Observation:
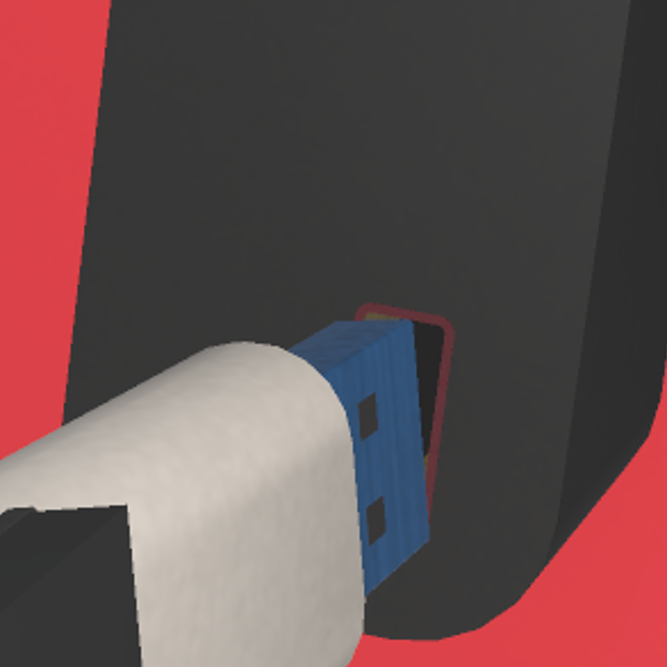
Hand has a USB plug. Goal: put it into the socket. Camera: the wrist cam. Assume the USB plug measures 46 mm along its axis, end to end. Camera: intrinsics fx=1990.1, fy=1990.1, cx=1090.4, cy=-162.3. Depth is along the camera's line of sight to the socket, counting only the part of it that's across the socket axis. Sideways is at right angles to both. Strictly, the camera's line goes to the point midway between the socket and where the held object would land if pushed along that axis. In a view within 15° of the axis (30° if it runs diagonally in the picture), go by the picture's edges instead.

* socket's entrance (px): [392, 421]
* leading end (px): [383, 430]
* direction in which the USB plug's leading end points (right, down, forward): [0.12, -0.05, 0.99]
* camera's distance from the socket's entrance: 12.6 cm
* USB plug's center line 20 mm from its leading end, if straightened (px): [178, 605]
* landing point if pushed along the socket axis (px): [446, 376]
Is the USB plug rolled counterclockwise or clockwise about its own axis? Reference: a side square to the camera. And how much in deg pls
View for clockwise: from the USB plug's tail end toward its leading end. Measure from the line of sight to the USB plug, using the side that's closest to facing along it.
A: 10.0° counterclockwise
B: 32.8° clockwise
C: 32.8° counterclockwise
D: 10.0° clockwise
B
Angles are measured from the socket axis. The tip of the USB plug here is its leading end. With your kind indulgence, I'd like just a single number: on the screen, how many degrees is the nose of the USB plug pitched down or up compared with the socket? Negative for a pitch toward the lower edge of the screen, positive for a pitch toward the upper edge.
-2.6°
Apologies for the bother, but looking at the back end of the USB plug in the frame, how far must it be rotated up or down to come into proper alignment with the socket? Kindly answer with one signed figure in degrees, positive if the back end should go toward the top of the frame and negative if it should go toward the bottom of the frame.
-2.6°
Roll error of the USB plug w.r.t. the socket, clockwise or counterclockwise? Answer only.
counterclockwise
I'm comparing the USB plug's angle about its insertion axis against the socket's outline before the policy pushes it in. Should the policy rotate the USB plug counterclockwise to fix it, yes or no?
No.
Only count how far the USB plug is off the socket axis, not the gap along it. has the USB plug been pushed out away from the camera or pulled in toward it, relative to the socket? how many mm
pulled in toward the camera, 4 mm
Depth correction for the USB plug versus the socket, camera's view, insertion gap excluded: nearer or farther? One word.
farther
